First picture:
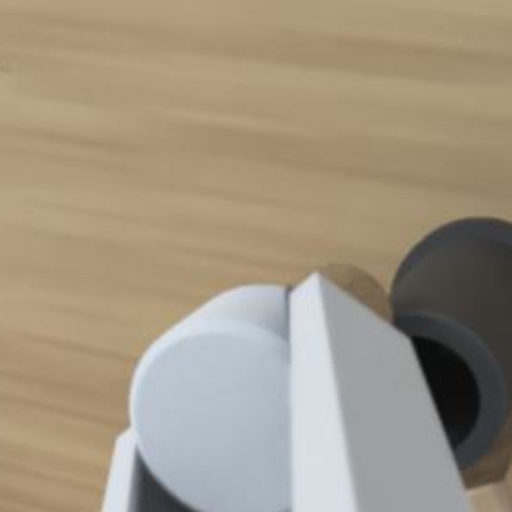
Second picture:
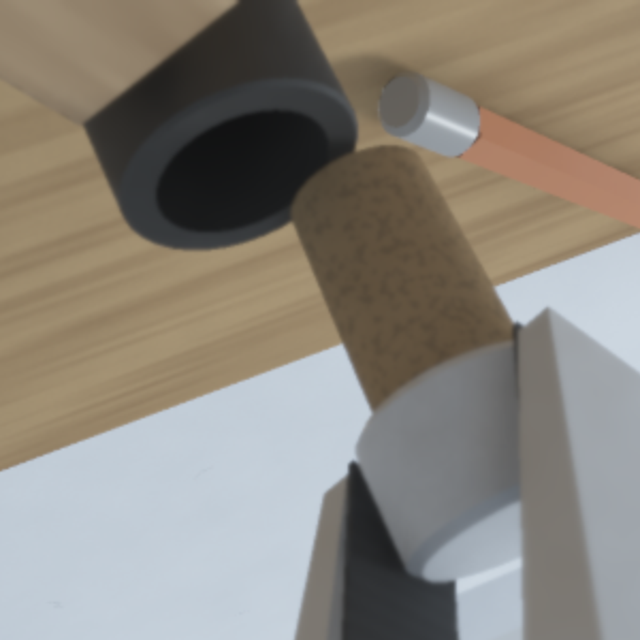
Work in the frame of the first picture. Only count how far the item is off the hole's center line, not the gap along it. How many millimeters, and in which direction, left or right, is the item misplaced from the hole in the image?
9.7 mm, left

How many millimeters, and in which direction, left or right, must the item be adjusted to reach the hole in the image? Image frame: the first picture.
9.7 mm, right

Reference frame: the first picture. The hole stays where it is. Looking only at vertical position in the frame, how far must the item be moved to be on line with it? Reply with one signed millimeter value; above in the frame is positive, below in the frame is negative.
-8.7 mm

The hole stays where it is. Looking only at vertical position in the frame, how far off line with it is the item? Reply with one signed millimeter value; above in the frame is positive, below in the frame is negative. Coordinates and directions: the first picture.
+8.7 mm
